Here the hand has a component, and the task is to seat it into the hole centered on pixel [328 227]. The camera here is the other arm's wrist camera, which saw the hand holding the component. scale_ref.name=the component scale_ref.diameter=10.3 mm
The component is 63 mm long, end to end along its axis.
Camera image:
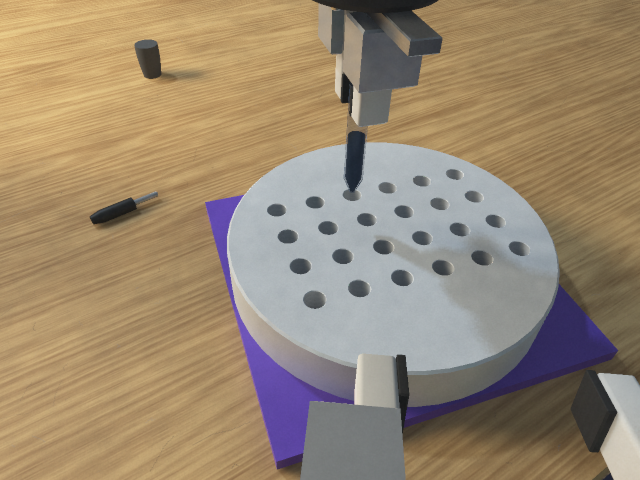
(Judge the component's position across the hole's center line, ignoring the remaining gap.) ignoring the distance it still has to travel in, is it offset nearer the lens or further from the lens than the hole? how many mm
further from the lens, 5.2 mm
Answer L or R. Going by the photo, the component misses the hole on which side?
R
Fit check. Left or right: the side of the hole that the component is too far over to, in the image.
Right
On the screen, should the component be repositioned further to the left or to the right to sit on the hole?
It should be repositioned further to the left.
